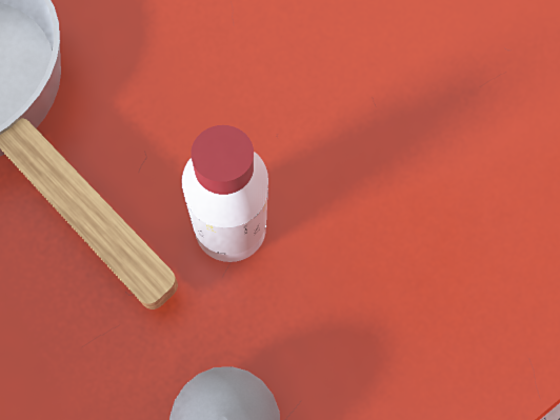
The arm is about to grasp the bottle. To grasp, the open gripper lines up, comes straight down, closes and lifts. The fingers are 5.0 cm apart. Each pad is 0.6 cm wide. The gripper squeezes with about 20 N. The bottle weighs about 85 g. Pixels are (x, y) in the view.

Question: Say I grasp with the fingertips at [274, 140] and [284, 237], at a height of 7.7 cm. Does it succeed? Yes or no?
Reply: No
